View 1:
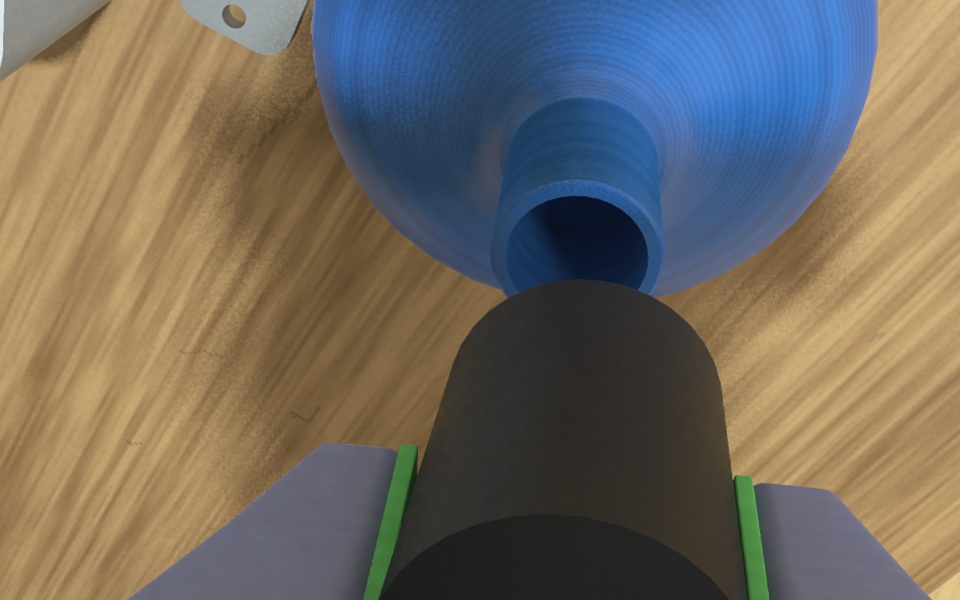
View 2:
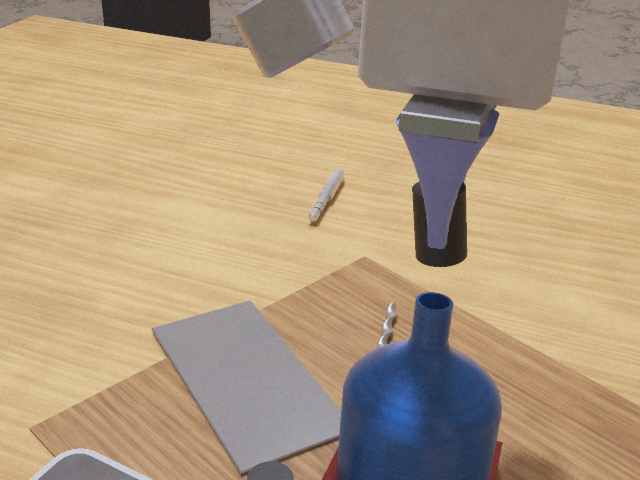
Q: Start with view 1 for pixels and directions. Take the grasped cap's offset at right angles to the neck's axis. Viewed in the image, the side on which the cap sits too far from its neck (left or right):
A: Right
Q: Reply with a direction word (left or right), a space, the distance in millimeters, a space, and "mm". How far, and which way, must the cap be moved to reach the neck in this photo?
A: left 1.0 mm
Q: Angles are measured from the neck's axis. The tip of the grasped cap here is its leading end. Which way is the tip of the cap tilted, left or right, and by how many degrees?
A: Right, 2 degrees
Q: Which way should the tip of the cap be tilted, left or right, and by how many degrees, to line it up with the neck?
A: Left, 2 degrees
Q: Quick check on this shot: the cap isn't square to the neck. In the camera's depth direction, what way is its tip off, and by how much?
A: Away from the camera, 8°
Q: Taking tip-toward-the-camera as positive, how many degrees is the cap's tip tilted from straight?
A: -8 degrees
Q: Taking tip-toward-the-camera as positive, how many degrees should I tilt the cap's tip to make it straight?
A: 8 degrees
